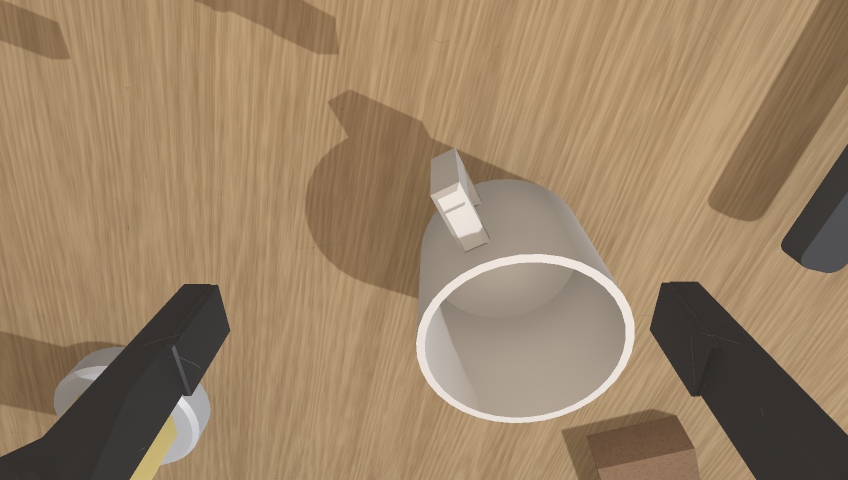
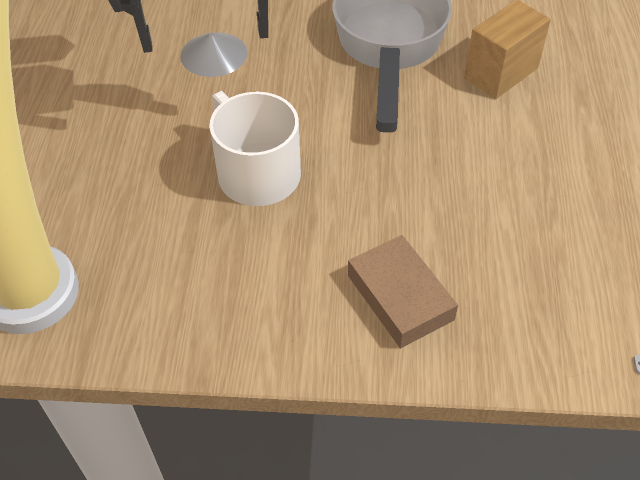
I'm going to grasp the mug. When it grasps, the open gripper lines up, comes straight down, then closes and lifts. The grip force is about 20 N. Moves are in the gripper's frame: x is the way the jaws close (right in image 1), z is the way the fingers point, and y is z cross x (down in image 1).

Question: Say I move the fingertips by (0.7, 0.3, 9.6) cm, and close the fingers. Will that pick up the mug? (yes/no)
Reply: yes
